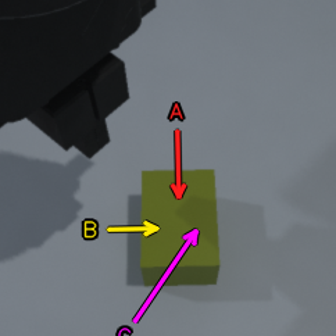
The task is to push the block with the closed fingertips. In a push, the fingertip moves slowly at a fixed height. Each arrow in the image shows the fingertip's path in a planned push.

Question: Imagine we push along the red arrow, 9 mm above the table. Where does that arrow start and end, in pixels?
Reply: From (177, 131) to (178, 196)

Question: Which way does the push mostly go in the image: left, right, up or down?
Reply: down

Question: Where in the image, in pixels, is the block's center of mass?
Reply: (179, 228)

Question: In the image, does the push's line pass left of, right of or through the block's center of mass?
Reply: Through it

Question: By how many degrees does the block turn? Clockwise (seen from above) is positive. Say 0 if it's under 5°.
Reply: 0
